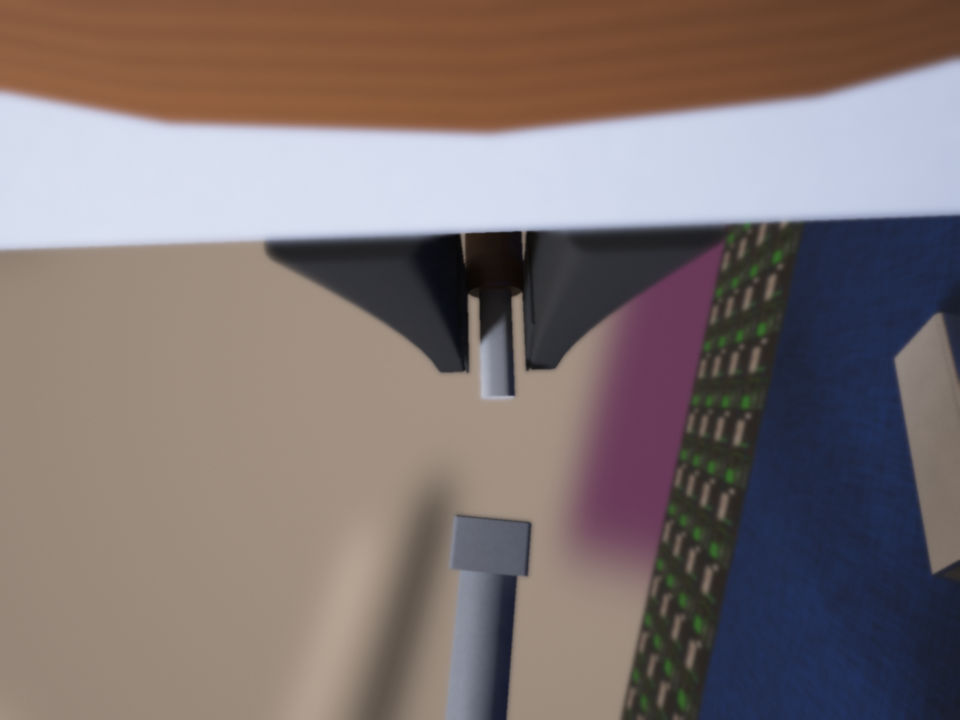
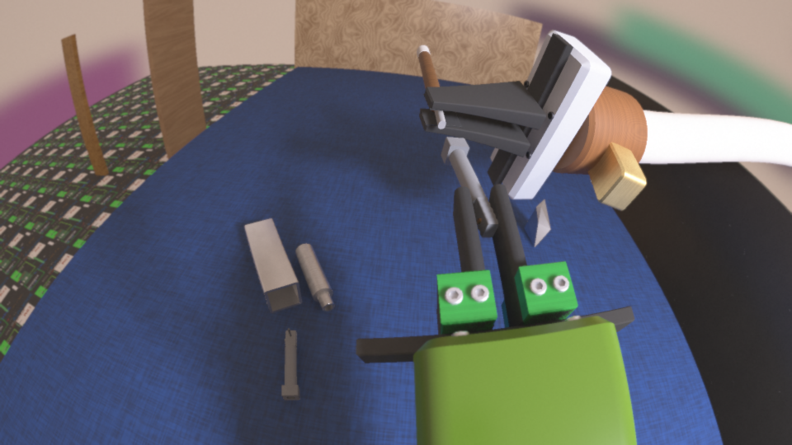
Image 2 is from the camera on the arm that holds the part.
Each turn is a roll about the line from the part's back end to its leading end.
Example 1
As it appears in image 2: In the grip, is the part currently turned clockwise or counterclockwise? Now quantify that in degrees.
clockwise, 15°
